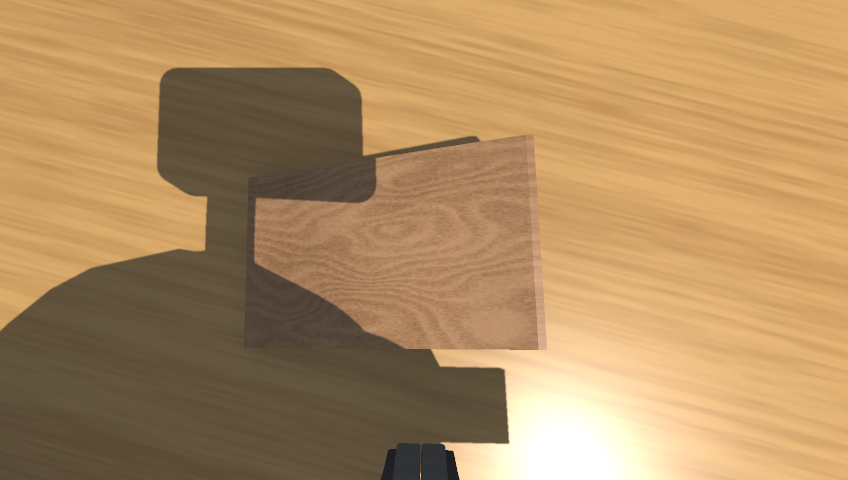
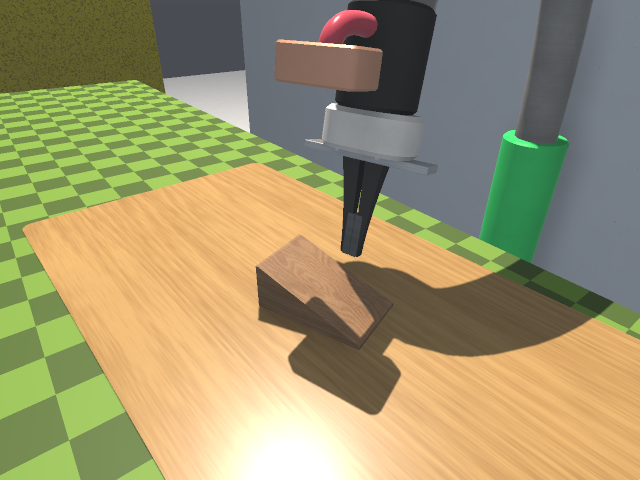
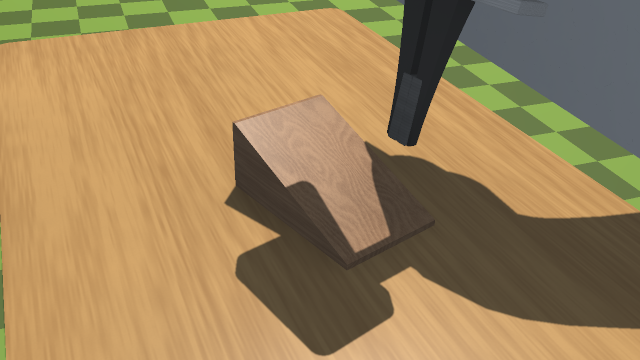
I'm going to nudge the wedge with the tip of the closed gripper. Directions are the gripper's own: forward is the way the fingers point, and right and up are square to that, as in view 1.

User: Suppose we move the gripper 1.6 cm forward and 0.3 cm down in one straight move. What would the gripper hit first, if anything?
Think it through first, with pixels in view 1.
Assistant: Path of the gripper's tip: (420, 456) to (421, 440)
Height above the table: 1.2 cm to -0.5 cm
After 1.2 cm, a finger hits the table at (401, 455).
Answer: The table

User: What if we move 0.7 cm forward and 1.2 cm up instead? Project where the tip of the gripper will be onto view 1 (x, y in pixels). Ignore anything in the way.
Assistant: (421, 403)
